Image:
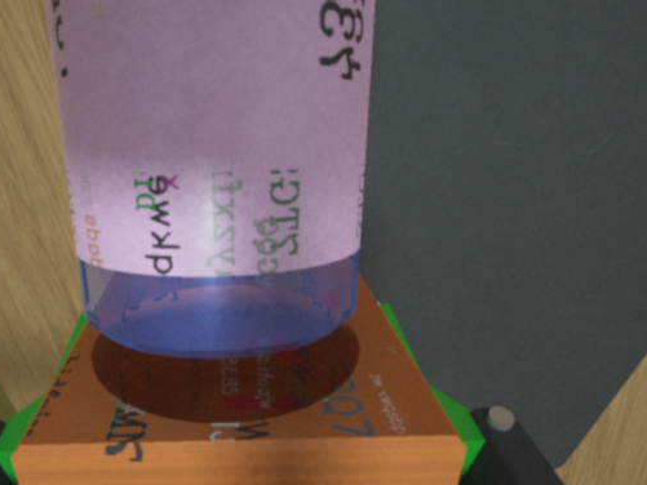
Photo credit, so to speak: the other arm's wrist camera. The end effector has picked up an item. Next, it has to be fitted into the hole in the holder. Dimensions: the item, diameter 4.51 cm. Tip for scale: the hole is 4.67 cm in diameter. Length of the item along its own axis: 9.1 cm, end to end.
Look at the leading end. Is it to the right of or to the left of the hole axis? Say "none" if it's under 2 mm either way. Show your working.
Leading end at (221, 309), hole at (225, 337)
Gap along the axis ≈ 5.8 mm
Pushed straight in, it lands at (222, 338)
Its miss has a component of 3.3 px to the left
Scale that way ≈ 5.61 px/mm
Offset = 3.3 / 5.61 = 0.6 mm
So: none

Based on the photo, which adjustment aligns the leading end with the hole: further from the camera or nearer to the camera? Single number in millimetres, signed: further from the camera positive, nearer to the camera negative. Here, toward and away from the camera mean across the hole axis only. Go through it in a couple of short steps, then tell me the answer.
Leading end at (221, 309), hole at (225, 337)
Gap along the axis ≈ 5.8 mm
Pushed straight in, it lands at (222, 338)
Its miss has a component of 0.2 px nearer to the camera
Scale that way ≈ 2.8 px/mm
Offset = 0.2 / 2.8 = 0.1 mm
So: 0.1

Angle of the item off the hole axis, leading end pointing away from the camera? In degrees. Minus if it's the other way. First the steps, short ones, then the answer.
If it were straight, the item would be seen about 63° from end-on
It's seen about 71° from end-on
Its tail end leans 71 - 63 = 8° further from the camera, so its leading end points nearer to the camera
So: -8
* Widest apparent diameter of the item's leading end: 242 px
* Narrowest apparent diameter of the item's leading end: 79 px
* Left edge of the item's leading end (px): (102, 312)
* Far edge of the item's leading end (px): (220, 278)
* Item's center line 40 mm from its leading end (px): (213, 51)
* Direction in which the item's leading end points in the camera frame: [0.02, 0.95, 0.32]
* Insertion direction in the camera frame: [0.02, 0.89, 0.45]
